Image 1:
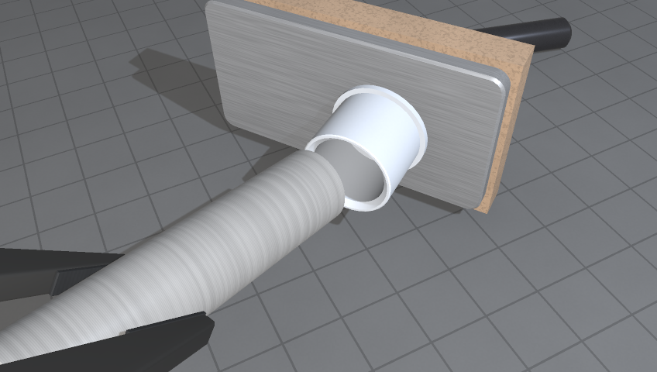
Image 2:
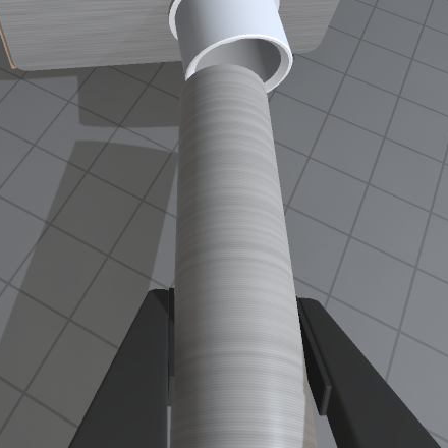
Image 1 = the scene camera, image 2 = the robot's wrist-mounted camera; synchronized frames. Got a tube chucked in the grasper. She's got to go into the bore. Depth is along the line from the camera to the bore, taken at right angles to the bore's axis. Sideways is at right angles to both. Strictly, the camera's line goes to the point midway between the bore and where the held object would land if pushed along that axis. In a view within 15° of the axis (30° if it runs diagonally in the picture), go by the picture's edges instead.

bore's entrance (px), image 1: [345, 175]
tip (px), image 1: [314, 185]
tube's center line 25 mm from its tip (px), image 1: [264, 219]
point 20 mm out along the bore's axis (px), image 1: [317, 213]
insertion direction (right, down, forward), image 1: [0.48, -0.64, 0.61]
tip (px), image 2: [222, 98]
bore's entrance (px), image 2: [239, 72]
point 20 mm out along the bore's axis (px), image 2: [252, 125]
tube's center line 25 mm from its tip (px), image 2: [226, 160]
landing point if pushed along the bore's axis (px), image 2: [217, 73]
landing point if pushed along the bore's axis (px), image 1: [327, 167]
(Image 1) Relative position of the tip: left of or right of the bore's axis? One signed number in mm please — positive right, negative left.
-6.5
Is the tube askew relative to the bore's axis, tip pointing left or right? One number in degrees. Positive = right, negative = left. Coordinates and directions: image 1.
+13
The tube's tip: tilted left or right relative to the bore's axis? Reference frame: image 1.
right
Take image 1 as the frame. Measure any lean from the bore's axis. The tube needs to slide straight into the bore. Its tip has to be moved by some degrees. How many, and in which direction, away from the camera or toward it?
5 degrees, toward the camera.
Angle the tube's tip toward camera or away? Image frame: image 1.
toward
